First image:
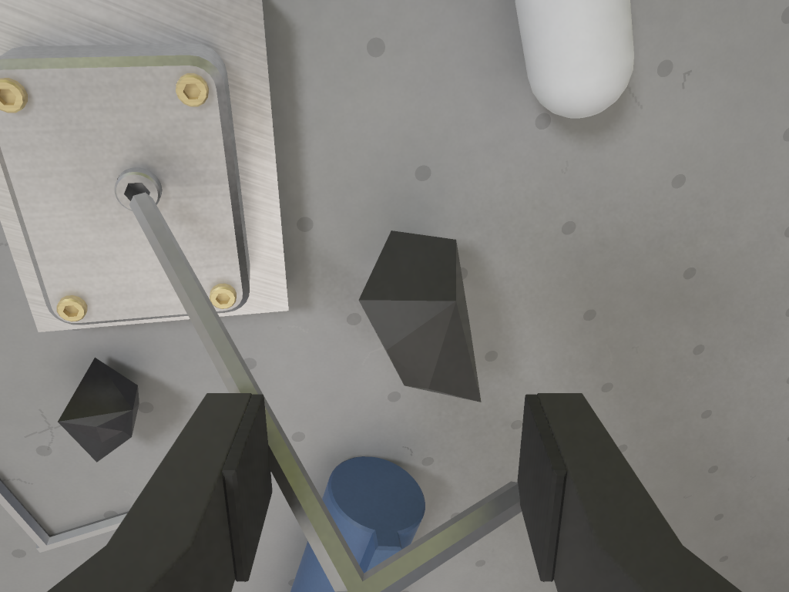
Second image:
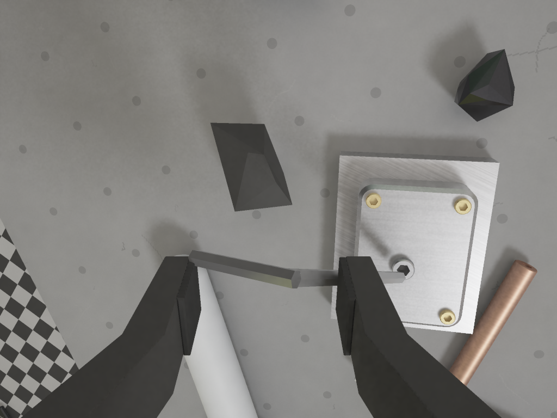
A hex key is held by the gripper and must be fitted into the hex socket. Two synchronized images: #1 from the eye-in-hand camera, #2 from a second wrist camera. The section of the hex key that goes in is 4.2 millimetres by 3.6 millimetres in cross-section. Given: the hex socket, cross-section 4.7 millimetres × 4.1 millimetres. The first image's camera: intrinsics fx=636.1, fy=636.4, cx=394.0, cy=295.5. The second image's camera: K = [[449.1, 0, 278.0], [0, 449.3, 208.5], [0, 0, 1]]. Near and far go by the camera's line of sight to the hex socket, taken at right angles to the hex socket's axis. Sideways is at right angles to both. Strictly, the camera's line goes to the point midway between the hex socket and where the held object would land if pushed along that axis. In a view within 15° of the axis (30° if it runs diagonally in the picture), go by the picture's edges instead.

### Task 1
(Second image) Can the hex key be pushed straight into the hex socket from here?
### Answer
Not yet. Tilt the hex key's tail end 17 degrees right and 27 degrees farther from the camera, pivoting on its tip. Move the hex key 1.5 mm right. Then guide it straight in.
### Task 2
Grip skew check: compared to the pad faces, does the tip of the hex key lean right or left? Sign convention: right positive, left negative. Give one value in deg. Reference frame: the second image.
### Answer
+32
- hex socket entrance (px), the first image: [137, 193]
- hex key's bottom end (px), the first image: [140, 200]
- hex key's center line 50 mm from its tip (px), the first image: [263, 424]
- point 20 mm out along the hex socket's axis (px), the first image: [117, 241]
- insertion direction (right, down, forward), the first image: [-0.18, -0.52, 0.83]
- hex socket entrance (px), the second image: [403, 270]
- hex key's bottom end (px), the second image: [400, 277]
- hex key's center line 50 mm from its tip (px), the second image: [340, 277]
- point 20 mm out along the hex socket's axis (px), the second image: [408, 295]
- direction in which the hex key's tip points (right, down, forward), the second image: [0.53, 0.13, 0.84]
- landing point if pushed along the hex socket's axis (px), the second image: [399, 271]
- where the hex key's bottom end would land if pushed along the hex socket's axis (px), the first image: [144, 190]
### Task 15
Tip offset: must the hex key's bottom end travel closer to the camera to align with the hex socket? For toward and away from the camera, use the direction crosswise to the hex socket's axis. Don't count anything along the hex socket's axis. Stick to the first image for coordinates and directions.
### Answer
no
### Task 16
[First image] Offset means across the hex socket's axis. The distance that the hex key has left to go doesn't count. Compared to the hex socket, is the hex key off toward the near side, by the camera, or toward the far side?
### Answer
Toward the near side, 1.2 mm.
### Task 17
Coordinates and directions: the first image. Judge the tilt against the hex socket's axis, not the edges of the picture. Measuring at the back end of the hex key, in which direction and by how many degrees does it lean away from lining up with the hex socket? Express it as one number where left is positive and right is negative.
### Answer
-31°
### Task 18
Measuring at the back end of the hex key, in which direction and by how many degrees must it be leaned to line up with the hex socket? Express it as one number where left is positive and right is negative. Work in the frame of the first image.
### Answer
+31°
